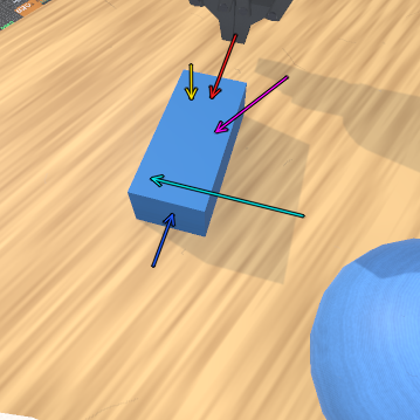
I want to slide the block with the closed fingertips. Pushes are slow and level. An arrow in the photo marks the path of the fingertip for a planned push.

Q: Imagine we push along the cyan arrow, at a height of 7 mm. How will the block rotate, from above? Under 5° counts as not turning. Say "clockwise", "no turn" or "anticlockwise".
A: clockwise

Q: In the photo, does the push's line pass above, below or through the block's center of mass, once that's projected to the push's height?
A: Below it

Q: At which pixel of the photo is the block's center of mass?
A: (193, 148)

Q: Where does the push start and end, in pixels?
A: From (303, 216) to (152, 178)
